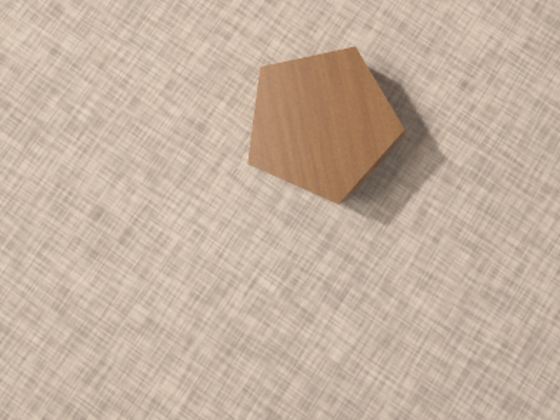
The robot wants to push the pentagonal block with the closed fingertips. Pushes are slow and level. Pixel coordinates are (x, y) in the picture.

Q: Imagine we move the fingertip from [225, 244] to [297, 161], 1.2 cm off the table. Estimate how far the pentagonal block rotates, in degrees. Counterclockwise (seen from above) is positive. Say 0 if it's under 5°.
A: 0
